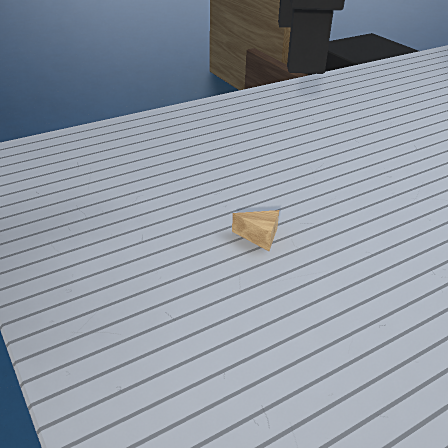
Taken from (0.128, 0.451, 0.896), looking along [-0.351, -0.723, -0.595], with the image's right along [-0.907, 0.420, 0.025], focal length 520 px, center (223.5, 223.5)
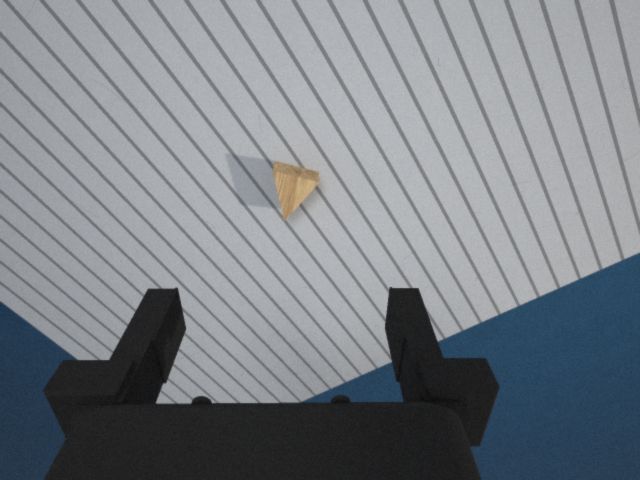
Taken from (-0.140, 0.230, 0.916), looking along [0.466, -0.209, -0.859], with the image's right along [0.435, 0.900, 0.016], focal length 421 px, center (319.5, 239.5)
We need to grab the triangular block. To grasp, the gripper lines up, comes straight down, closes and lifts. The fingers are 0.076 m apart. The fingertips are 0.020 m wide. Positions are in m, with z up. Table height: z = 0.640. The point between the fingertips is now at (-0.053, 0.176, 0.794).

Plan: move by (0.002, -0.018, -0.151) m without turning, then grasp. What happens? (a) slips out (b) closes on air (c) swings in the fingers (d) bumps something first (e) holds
e

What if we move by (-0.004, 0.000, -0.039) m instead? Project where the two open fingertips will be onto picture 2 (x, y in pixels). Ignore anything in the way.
(199, 245) and (370, 245)

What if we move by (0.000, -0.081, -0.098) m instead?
(114, 250) and (239, 250)

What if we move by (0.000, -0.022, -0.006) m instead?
(141, 317) and (333, 316)

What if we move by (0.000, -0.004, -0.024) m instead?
(188, 275) and (369, 275)

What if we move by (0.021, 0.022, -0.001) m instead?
(262, 326) and (458, 325)

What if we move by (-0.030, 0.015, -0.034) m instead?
(191, 187) and (381, 188)

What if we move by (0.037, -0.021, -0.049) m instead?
(214, 310) and (359, 310)
